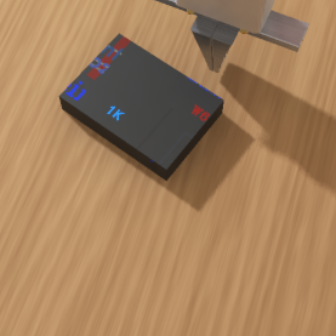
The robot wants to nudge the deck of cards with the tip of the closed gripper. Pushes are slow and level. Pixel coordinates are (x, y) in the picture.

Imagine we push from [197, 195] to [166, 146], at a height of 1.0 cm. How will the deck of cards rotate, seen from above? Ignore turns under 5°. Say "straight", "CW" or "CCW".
straight
